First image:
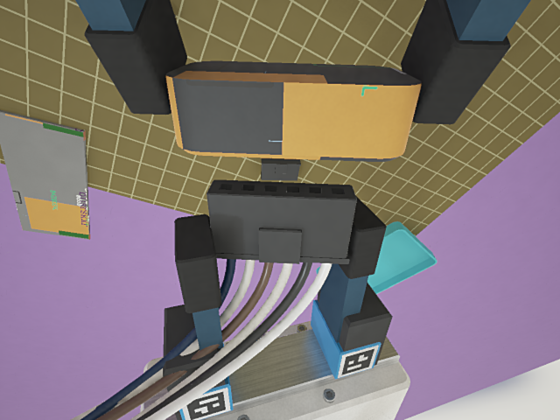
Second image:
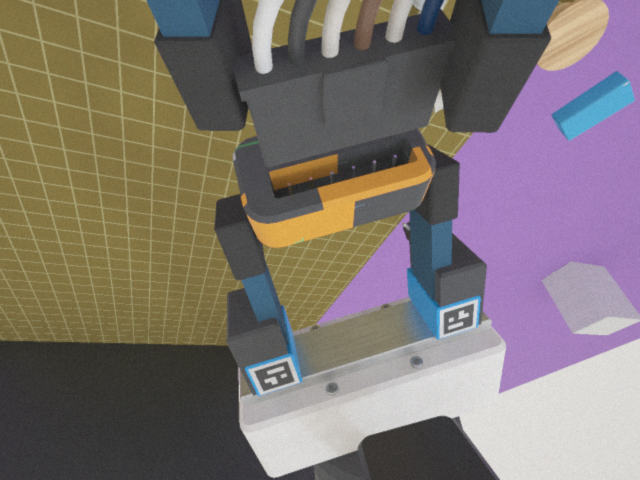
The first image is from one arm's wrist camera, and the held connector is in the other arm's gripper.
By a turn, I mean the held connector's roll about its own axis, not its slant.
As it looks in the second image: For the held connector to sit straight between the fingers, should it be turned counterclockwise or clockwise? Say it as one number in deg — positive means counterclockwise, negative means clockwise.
-19

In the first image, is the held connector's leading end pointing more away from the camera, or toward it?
Toward

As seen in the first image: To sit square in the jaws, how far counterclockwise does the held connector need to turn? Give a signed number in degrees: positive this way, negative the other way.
19
